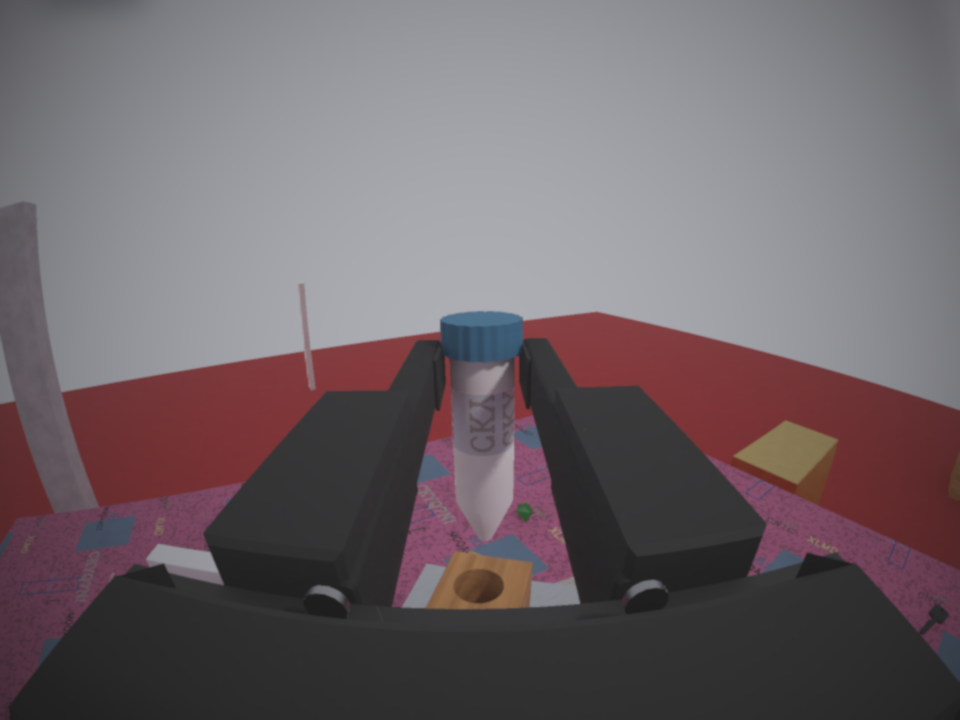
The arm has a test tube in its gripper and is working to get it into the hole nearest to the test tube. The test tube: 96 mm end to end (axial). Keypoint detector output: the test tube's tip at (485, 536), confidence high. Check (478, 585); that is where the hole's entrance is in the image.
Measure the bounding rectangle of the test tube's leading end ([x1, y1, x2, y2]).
[478, 532, 491, 540]
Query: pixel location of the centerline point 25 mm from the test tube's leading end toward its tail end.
(484, 490)
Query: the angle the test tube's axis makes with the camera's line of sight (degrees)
51
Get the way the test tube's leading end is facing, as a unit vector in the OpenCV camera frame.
[0.02, 0.96, 0.28]
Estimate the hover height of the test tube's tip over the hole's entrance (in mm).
36.9
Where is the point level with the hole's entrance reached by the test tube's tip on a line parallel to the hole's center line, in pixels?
(486, 593)
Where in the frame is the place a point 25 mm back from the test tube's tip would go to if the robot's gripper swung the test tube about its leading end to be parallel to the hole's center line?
(484, 490)
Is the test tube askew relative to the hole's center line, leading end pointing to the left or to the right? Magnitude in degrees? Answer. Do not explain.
0°
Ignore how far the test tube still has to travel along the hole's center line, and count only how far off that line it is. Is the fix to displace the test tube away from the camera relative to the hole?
Yes
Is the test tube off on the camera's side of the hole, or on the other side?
the camera's side
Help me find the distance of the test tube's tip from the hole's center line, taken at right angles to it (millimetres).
6.8
